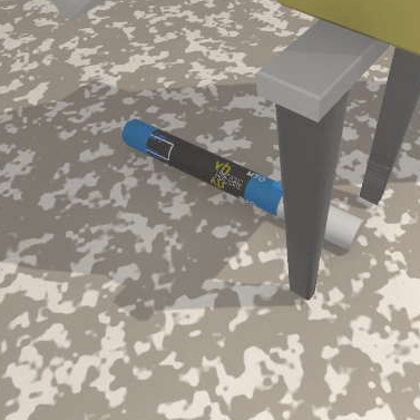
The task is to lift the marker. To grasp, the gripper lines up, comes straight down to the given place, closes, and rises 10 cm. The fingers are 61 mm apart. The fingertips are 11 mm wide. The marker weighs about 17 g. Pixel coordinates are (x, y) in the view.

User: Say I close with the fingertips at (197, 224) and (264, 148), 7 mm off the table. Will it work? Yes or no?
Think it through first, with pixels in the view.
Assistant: Way in: clear.
The fingers overlap it by 9 mm from their tips.
Width at the pads: 15 mm
Once gripped, the pads press on it head-on.
Weight: about 17 g
Center of mass: (235, 180), 1 mm horizontally from the middle of where it's gripped
The pads can hold that.
Answer: Yes
